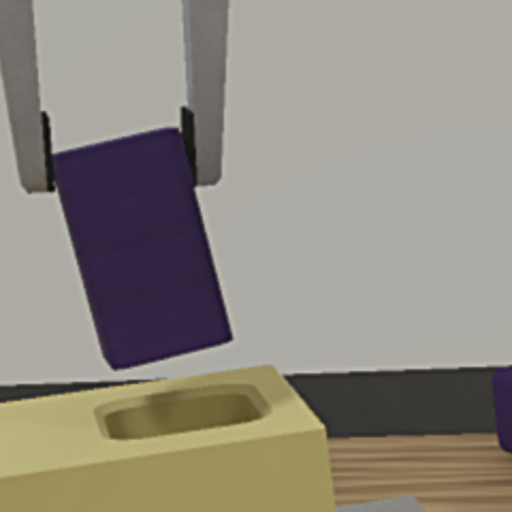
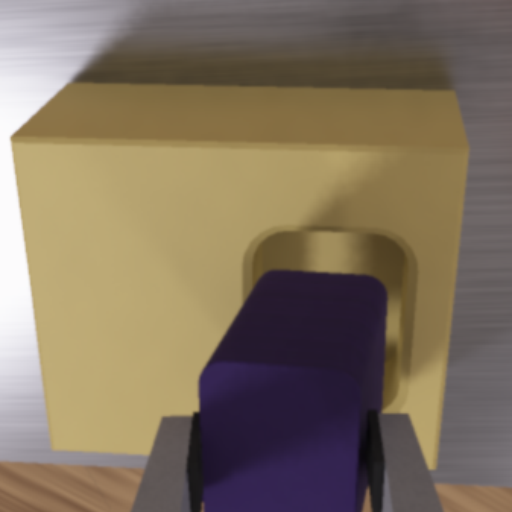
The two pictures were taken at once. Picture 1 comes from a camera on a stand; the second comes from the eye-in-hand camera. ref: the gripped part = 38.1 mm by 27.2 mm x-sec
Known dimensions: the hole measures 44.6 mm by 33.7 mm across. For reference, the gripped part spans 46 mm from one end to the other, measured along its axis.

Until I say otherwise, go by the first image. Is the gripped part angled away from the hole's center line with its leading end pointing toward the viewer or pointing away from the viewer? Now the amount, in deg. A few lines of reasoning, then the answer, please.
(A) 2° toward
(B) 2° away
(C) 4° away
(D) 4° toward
If it were straight, the gripped part would be seen about 80° from end-on
It's seen about 84° from end-on
Its back end leans 84 - 80 = 4° away from the viewer, so its leading end points toward the viewer
Answer: D
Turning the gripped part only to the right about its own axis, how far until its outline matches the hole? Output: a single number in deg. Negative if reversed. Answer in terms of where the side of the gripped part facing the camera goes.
-1
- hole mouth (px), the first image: (181, 410)
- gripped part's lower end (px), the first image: (167, 349)
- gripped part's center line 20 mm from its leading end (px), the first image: (143, 260)
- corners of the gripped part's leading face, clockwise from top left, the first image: (101, 356), (216, 327), (236, 341), (113, 372)
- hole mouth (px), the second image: (327, 331)
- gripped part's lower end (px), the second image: (319, 358)
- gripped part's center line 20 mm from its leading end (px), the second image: (304, 399)
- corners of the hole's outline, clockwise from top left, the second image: (250, 232), (411, 238), (397, 420), (252, 413)
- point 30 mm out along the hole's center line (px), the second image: (320, 398)
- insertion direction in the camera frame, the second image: [0.09, -0.53, 0.85]
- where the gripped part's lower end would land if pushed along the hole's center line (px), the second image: (323, 328)
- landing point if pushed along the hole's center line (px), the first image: (176, 410)
